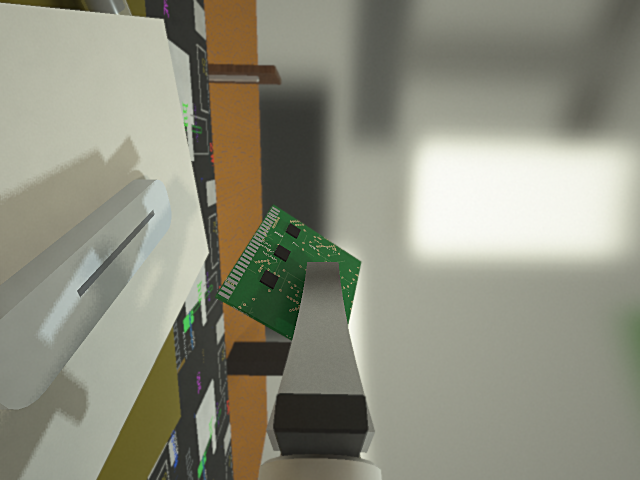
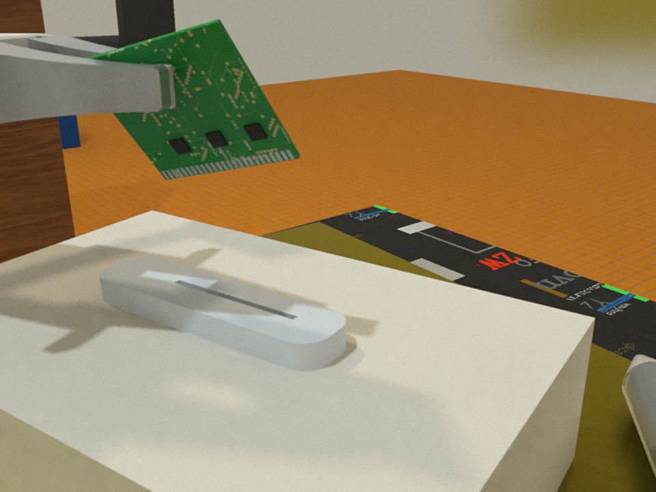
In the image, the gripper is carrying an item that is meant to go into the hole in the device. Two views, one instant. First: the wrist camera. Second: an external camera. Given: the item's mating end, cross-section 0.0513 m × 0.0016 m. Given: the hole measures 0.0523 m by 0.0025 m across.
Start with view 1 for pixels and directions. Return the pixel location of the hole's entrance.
[123, 245]

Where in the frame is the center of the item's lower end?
[248, 243]

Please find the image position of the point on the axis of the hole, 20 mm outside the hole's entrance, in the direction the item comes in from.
[178, 246]

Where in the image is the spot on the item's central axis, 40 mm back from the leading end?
[337, 297]

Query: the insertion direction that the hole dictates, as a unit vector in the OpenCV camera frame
[-1.00, -0.02, -0.02]

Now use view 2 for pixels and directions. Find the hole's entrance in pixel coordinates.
[232, 298]

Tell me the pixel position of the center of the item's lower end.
[229, 168]

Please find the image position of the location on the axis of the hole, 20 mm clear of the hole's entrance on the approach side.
[229, 242]

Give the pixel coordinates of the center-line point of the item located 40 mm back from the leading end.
[156, 63]

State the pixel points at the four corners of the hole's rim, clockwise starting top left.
[174, 282], [179, 280], [297, 316], [293, 319]

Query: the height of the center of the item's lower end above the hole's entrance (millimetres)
44.9 mm

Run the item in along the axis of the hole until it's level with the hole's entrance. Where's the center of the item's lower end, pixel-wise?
[237, 298]

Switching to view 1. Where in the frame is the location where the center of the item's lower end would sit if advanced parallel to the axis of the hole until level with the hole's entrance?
[124, 241]

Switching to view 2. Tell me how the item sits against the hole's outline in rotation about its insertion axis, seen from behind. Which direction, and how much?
Counterclockwise, 12 degrees

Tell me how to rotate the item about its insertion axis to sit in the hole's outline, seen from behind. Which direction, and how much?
Clockwise, 12 degrees

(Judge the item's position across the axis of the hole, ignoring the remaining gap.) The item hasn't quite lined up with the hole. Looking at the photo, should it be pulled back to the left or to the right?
It should be pulled back to the left.

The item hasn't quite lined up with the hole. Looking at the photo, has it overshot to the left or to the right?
It has overshot to the right.

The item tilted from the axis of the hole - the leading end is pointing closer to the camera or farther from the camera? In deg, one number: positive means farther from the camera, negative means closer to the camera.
20

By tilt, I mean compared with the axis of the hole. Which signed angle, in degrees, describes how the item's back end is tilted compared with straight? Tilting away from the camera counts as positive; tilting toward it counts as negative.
-20°

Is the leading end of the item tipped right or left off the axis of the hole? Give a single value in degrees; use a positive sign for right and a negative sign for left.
27

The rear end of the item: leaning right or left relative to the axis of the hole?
Left

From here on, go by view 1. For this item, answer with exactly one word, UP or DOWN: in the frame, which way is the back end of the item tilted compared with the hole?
DOWN

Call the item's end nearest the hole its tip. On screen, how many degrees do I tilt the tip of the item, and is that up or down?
31°, down
